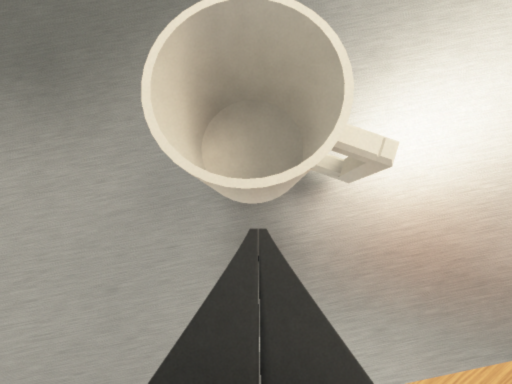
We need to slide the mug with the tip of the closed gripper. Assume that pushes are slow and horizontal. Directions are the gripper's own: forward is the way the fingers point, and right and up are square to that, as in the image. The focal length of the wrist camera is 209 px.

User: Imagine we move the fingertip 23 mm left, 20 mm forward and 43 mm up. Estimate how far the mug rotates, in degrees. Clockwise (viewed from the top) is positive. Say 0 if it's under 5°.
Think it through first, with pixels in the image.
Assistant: The push goes from (258, 239) to (212, 144).
In the image, it goes mostly up.
The center of mass is at (260, 135). Projected to the push's height, it's at (260, 122).
The push's line passes left of the center of mass.
Pushing up, left of the center of mass, turns it clockwise.
Answer: 29

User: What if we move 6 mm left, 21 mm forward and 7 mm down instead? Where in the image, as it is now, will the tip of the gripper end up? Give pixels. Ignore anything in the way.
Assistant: (248, 232)

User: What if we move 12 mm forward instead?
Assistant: (258, 228)
